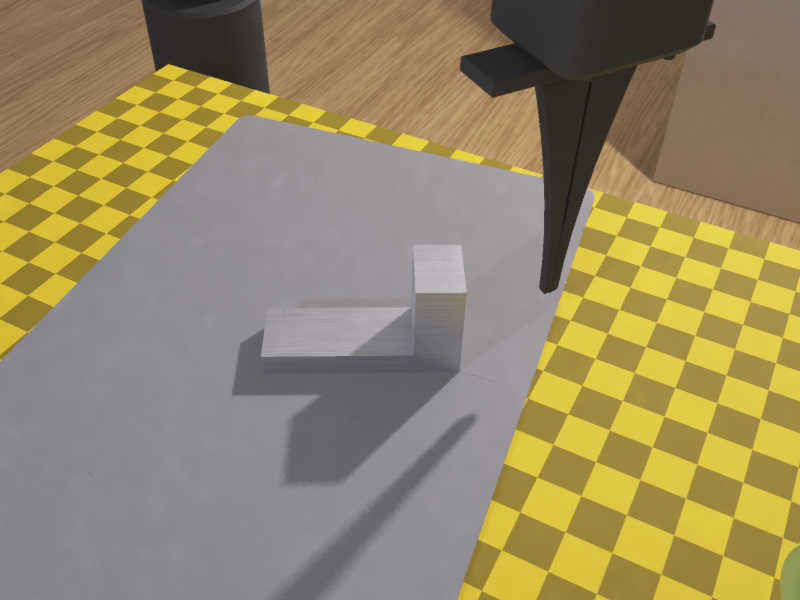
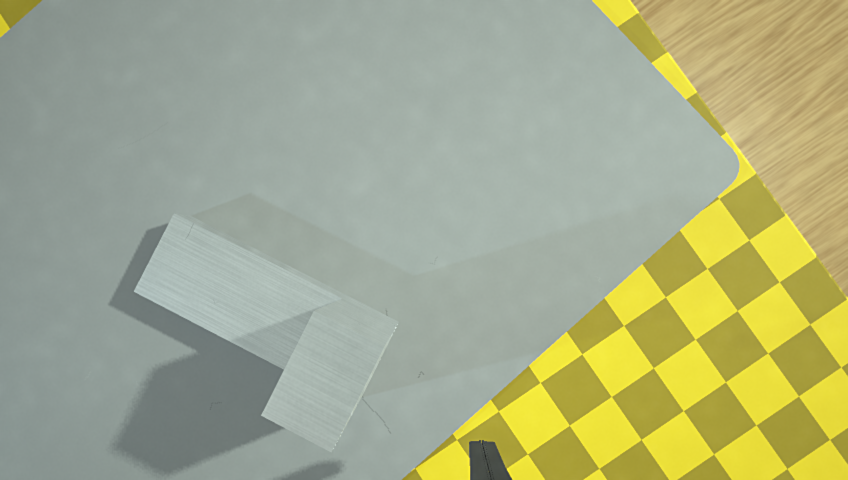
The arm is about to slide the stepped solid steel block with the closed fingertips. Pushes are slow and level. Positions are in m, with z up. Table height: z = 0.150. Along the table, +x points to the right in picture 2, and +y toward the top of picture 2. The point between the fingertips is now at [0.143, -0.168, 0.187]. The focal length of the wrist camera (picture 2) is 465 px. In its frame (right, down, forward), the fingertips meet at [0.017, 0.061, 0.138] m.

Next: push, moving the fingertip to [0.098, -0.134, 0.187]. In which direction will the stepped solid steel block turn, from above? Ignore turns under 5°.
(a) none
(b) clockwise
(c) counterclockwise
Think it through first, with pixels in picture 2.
The push goes from [481, 446] to [332, 330].
In picture 2, it goes mostly left.
The center of mass is at [297, 330]. Projected to the push's height, it's at [277, 340].
The push's line passes above the center of mass.
Pushing left, above the center of mass, turns it counterclockwise.
Answer: c
